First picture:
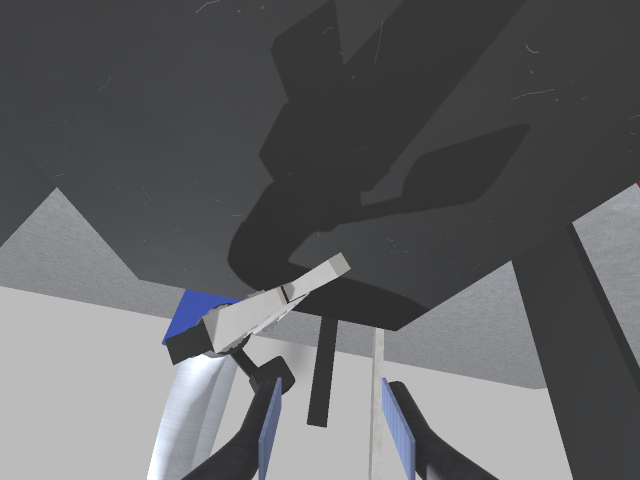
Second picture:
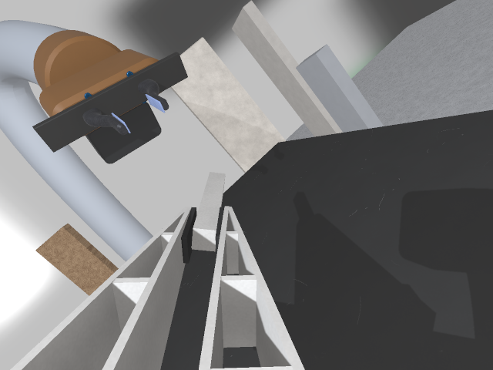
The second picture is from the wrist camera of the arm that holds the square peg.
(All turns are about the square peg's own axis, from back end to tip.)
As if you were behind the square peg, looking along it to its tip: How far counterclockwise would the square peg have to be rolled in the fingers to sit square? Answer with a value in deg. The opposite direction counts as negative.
8
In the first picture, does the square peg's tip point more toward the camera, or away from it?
toward
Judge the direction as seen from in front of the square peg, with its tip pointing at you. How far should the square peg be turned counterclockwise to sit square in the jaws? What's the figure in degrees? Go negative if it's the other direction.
-8
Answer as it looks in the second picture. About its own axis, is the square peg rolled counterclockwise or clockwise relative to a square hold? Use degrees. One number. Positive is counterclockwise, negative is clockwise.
-8
